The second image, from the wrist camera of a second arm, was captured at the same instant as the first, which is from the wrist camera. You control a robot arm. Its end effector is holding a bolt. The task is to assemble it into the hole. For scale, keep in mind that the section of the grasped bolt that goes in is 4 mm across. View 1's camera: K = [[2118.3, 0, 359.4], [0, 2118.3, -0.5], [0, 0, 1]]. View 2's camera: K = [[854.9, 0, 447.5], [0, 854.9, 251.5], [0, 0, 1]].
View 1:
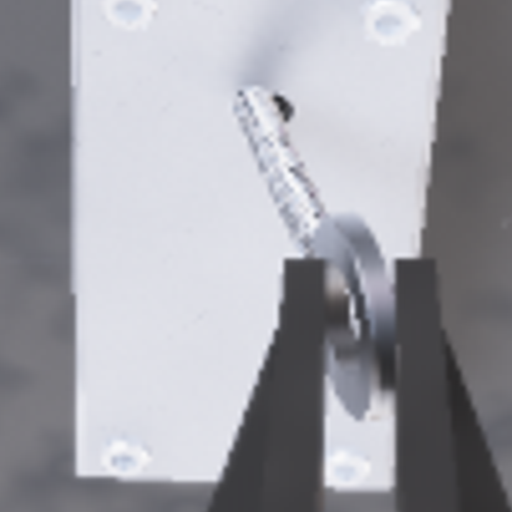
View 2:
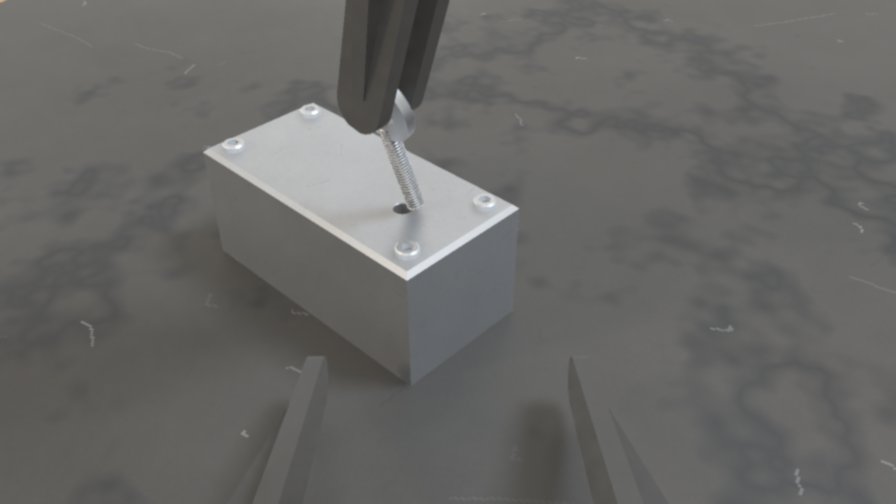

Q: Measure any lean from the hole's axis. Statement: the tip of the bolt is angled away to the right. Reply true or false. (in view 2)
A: true
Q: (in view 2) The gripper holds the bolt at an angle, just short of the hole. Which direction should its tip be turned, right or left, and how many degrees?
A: Left, 12 degrees
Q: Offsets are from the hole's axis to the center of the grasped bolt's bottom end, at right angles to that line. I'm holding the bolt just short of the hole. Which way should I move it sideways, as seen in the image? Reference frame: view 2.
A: Left.
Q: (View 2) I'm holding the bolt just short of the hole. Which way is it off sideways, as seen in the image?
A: Right.
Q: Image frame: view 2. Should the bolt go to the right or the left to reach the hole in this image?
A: The left
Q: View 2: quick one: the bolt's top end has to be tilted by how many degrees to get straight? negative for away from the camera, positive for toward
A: -14°
